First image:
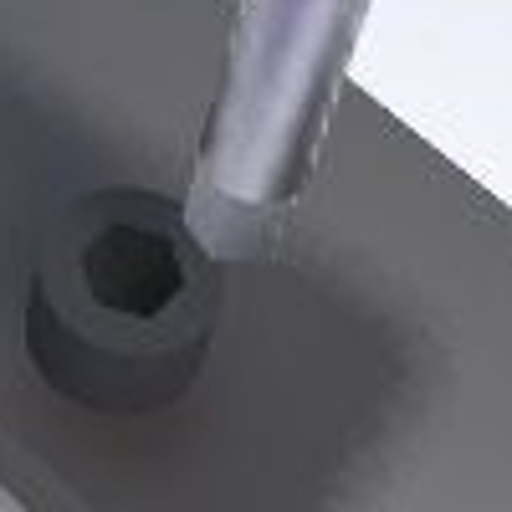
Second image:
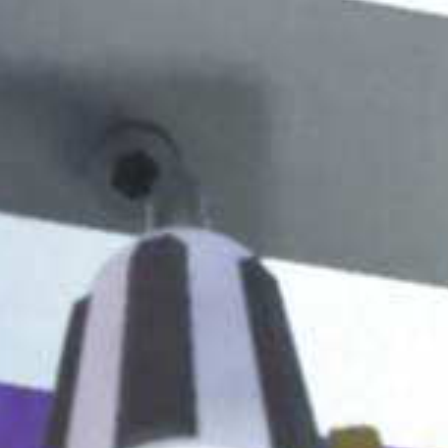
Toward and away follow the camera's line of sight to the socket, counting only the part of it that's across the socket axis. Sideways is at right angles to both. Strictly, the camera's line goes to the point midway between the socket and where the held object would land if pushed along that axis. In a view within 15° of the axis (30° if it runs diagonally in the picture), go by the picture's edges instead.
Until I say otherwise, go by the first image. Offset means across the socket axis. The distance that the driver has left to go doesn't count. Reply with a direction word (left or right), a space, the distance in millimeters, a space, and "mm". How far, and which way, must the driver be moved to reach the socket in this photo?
left 6.2 mm

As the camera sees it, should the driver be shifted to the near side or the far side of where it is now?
the far side

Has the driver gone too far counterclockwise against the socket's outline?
Yes

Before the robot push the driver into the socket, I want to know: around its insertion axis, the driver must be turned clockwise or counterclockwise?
Clockwise
